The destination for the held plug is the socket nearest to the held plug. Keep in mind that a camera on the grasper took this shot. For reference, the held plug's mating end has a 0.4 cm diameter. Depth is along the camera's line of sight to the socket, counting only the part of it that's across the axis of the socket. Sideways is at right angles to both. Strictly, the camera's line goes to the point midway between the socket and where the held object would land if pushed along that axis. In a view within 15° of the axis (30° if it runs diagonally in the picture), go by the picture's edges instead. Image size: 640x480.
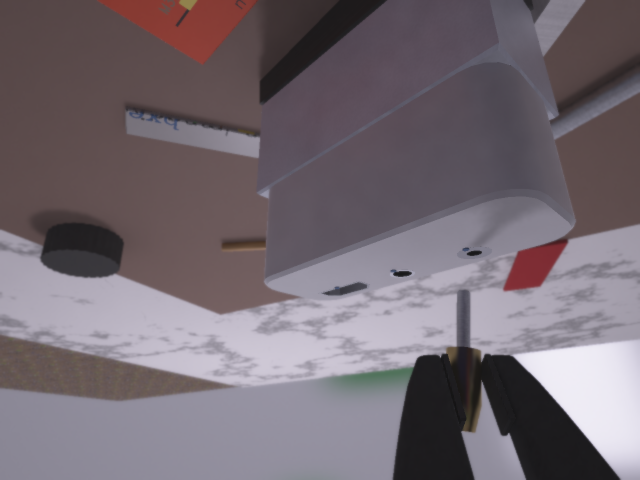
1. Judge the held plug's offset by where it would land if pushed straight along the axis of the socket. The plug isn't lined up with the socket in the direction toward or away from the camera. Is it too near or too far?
Too far
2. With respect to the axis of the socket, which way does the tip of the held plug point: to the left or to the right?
Right
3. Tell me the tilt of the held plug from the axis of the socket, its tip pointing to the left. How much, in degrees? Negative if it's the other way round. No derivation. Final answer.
-7
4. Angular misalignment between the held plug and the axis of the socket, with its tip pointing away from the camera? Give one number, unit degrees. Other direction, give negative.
3
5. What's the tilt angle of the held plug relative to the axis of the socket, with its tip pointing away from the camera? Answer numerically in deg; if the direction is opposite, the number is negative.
3
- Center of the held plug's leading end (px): (463, 290)
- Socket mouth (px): (474, 253)
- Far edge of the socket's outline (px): (474, 255)
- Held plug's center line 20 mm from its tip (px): (463, 357)
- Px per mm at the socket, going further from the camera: 1.1
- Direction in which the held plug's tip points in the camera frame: [0.14, -0.91, 0.39]
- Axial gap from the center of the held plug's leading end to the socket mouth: 10.6 mm
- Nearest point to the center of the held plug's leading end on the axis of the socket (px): (479, 286)
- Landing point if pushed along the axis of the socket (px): (459, 258)
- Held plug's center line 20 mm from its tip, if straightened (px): (472, 357)
